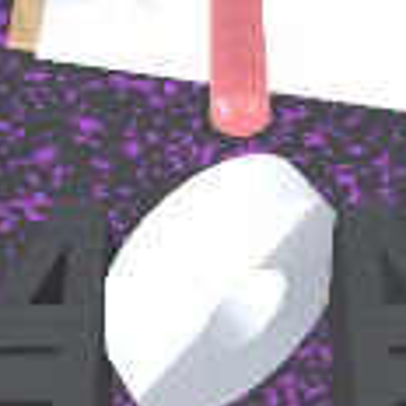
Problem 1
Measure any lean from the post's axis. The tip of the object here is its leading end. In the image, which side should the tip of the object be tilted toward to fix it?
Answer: Right
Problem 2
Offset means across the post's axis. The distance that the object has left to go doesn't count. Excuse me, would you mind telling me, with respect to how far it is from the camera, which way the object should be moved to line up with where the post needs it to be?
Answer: Farther from the camera
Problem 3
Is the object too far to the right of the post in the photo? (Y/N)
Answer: N
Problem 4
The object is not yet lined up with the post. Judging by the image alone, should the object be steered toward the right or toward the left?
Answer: Toward the right
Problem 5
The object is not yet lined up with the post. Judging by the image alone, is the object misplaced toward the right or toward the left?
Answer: Toward the left
